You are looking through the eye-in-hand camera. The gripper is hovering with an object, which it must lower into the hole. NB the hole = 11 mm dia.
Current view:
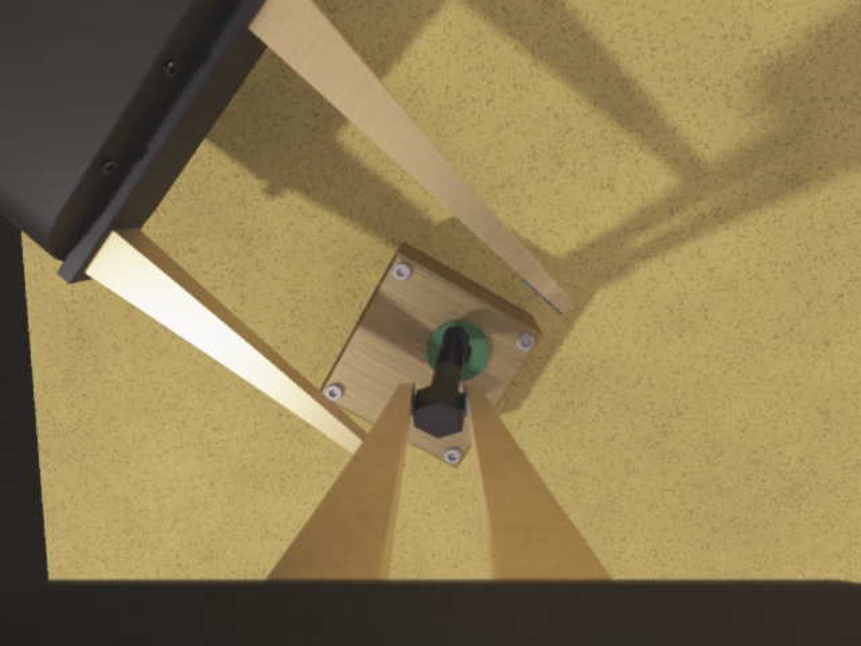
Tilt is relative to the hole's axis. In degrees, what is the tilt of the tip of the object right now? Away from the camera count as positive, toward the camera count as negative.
-20°
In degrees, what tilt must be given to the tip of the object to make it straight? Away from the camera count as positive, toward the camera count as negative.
+20°
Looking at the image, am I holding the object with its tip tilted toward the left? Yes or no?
No
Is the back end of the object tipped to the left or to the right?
left
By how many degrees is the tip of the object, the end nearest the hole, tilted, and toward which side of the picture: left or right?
8° to the right
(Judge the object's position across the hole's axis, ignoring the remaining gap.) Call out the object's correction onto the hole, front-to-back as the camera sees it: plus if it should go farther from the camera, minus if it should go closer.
+8.4 mm
